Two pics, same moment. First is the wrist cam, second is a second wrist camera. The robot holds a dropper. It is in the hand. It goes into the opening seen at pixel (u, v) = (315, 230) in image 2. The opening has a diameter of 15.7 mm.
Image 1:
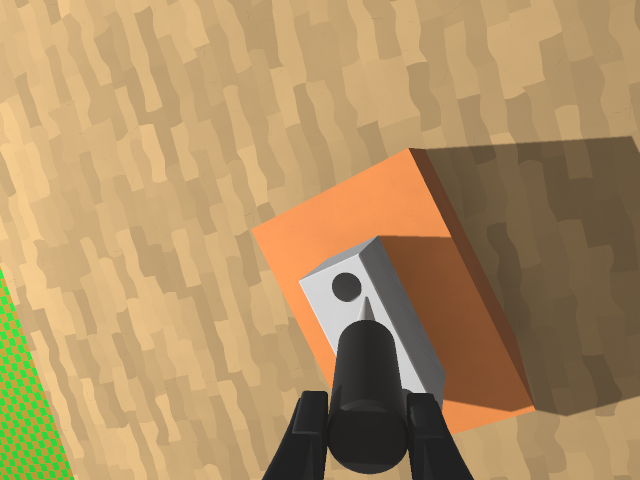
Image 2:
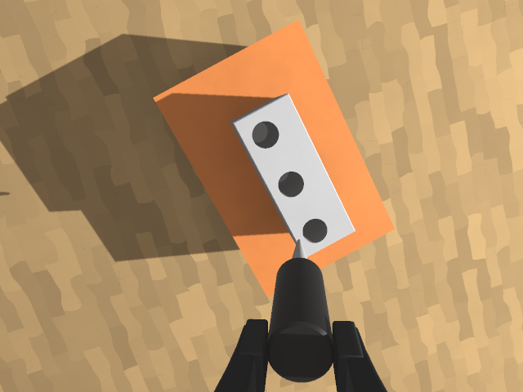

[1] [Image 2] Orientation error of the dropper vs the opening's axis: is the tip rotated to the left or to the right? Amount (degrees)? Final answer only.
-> right, 11.5°
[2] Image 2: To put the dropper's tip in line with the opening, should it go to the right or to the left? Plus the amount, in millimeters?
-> right, 13.6 mm
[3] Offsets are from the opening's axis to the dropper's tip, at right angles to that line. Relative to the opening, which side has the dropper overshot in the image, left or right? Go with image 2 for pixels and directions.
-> Left
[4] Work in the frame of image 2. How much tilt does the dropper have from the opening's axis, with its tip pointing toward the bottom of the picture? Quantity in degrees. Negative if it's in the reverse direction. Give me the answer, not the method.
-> 0.5
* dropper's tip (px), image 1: [366, 298]
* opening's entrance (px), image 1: [346, 287]
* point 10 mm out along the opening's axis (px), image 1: [341, 292]
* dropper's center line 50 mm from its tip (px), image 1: [366, 341]
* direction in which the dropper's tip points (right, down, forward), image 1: [0.09, -0.19, 0.98]
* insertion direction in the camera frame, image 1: [0.29, -0.17, 0.94]
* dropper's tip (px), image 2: [299, 241]
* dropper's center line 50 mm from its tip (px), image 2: [299, 275]
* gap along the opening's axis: 17.5 mm
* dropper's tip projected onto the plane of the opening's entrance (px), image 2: [293, 232]
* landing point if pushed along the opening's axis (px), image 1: [372, 288]
